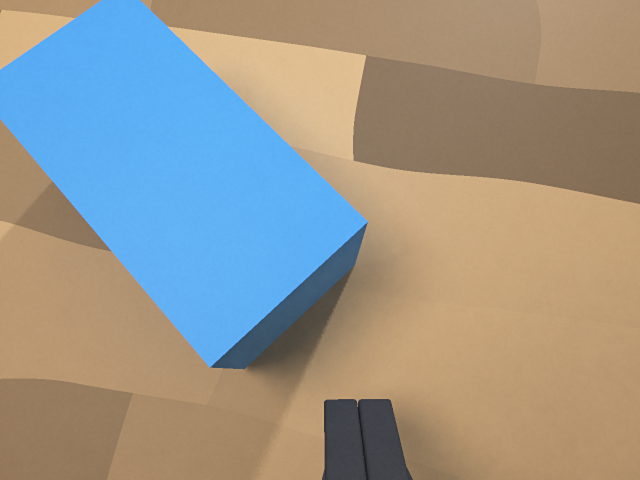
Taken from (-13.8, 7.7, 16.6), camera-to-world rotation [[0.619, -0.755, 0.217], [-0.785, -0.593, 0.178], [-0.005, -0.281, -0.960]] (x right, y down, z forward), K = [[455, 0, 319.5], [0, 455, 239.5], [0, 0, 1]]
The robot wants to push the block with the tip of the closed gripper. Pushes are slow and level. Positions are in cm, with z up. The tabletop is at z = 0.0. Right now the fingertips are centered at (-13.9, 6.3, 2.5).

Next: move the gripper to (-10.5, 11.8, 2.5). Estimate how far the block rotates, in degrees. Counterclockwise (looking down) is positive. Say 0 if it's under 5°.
14
